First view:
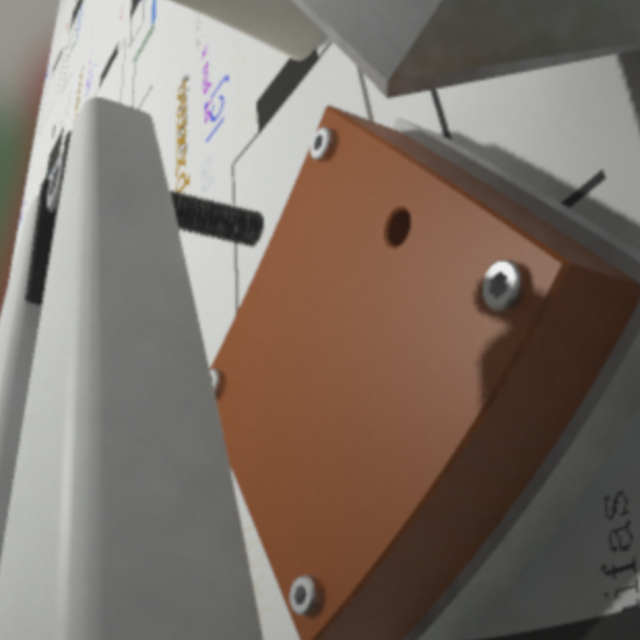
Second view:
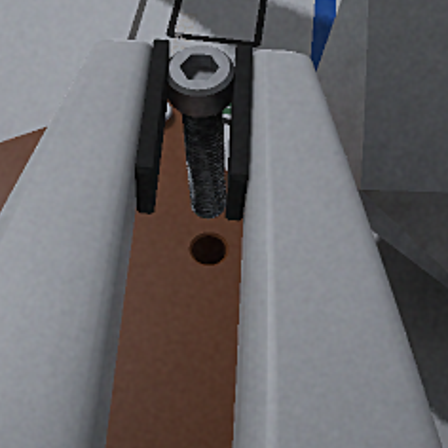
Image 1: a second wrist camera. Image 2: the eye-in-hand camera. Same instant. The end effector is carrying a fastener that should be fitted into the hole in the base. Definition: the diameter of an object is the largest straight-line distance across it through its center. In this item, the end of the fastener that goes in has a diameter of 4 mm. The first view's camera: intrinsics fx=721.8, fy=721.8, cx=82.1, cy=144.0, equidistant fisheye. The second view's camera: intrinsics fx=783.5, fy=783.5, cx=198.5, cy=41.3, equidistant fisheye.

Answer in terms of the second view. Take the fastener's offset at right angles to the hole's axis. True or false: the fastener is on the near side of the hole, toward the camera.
True
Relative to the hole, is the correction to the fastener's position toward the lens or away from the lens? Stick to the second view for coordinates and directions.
Away from the lens
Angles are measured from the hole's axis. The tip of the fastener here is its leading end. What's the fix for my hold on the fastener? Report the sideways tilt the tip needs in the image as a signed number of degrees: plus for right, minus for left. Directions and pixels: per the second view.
-3°
